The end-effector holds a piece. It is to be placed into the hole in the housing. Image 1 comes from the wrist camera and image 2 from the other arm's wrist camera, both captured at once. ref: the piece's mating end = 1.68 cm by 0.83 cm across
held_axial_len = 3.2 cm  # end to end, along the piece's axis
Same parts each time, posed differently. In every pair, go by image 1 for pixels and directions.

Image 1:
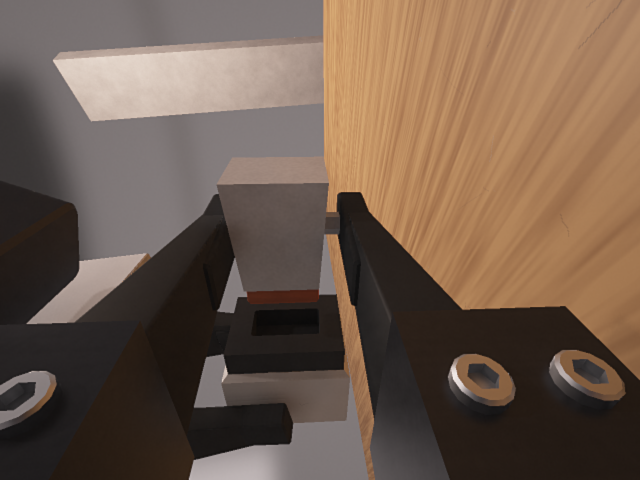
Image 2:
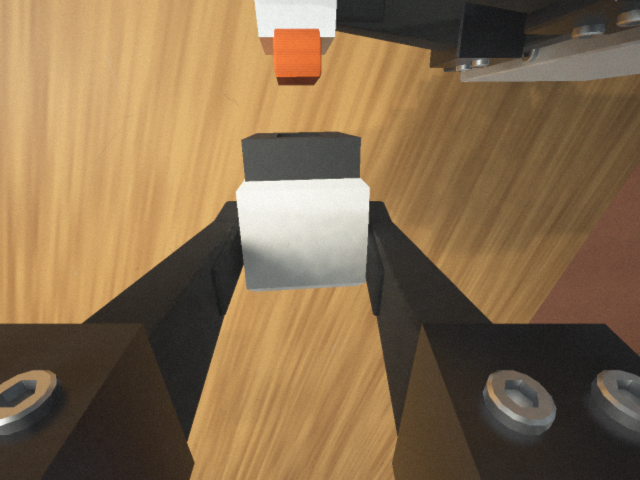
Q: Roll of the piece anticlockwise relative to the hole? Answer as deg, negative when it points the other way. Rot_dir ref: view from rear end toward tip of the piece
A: 0
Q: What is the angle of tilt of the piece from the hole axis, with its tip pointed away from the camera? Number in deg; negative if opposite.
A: 0
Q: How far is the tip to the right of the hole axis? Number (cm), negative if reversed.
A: 0.00
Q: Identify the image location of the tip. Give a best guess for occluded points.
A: (284, 292)
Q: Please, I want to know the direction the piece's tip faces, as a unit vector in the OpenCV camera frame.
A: [-0.01, 0.85, 0.52]
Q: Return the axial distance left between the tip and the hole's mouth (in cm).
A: 1.02

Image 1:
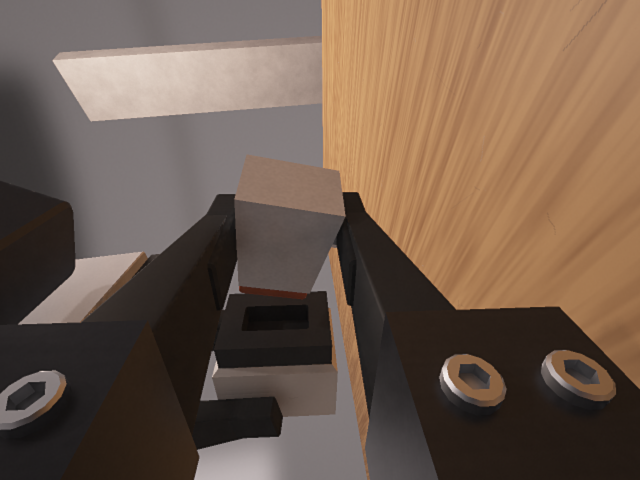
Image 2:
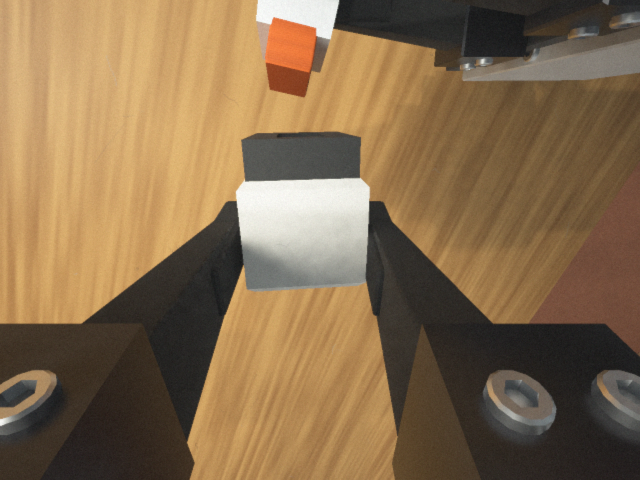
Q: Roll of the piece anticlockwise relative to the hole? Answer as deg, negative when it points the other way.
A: 0
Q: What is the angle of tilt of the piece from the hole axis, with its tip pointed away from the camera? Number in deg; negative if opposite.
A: +14
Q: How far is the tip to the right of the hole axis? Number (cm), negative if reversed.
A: +0.02
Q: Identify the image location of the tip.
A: (273, 283)
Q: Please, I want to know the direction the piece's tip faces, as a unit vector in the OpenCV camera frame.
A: [-0.21, 0.71, 0.67]
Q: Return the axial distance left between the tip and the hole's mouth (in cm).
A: 1.00

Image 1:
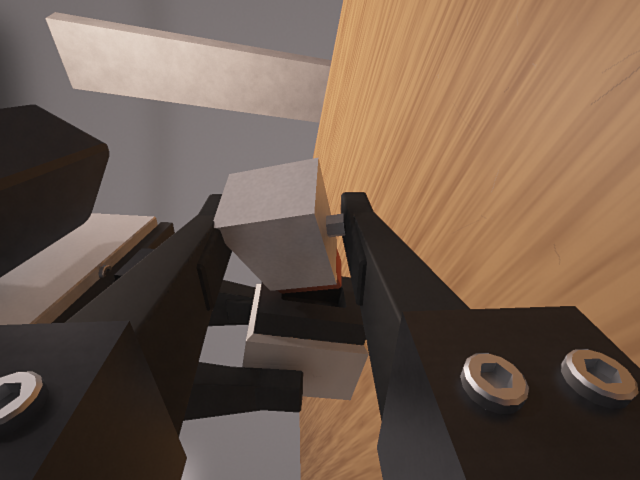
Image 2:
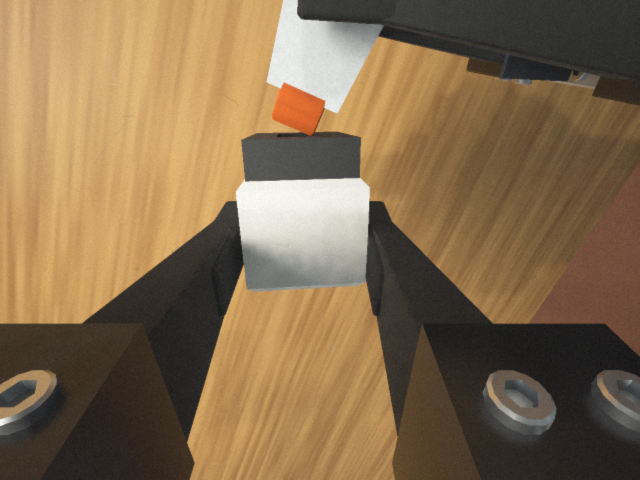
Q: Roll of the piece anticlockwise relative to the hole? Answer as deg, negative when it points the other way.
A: -6
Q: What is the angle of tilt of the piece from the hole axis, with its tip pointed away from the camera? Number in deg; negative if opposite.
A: +27
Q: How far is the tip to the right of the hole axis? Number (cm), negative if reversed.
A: -0.17
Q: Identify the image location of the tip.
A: (311, 277)
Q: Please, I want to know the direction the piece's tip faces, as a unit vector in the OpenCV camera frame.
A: [0.25, 0.61, 0.75]
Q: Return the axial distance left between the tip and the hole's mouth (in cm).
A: 0.49

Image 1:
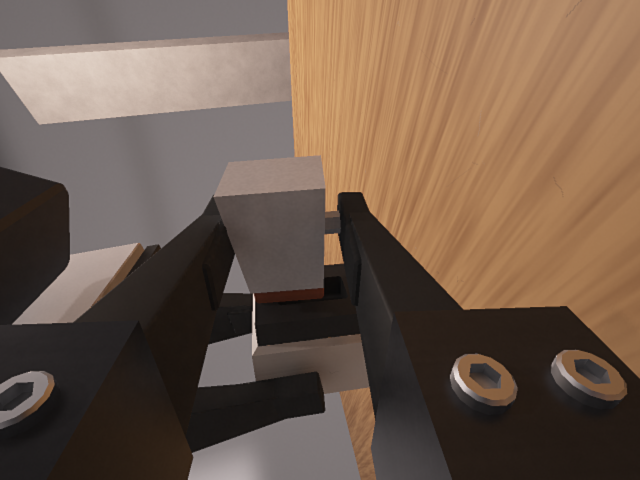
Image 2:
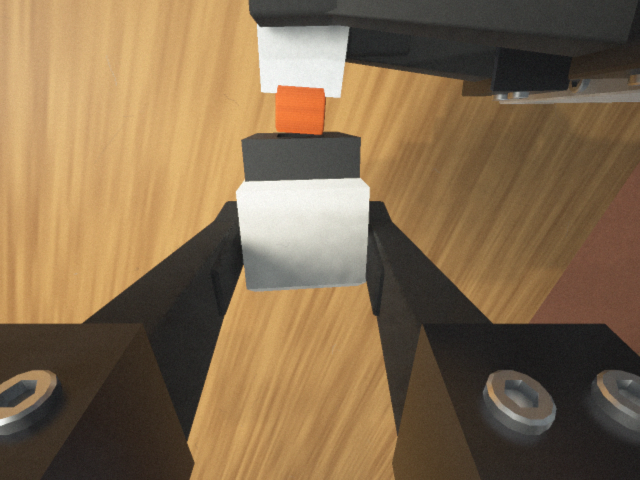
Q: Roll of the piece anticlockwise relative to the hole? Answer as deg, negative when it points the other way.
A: -6
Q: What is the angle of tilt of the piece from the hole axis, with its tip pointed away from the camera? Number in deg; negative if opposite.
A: +5
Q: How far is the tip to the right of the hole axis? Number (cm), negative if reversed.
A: -0.54
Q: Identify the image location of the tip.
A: (290, 289)
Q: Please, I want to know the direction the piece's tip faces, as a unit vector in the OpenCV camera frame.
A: [0.06, 0.80, 0.59]
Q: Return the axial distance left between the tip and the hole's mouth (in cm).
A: 0.14

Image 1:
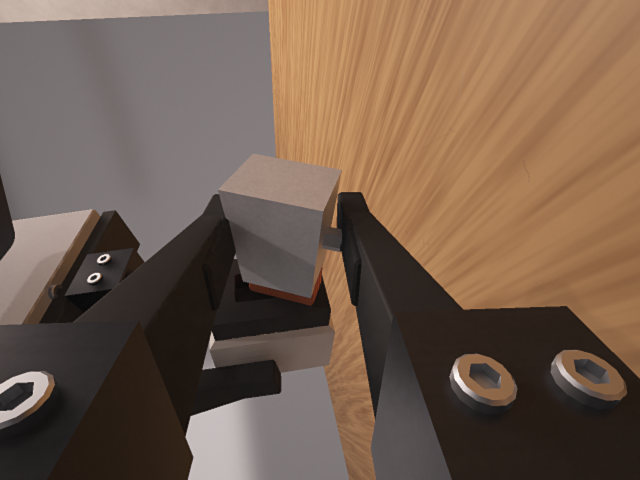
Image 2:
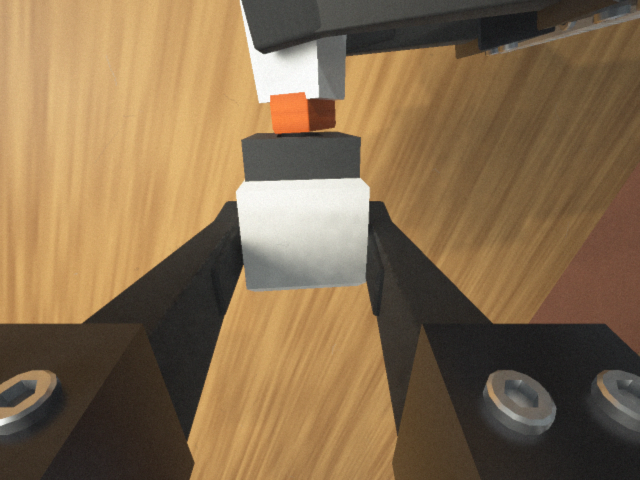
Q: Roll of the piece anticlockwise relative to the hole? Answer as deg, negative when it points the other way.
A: -26
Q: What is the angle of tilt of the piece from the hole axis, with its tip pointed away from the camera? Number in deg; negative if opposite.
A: -3
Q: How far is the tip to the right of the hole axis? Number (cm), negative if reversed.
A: +0.43
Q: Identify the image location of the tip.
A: (286, 286)
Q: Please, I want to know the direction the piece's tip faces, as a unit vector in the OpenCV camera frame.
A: [-0.06, 0.75, 0.66]
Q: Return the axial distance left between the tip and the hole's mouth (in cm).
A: 0.07
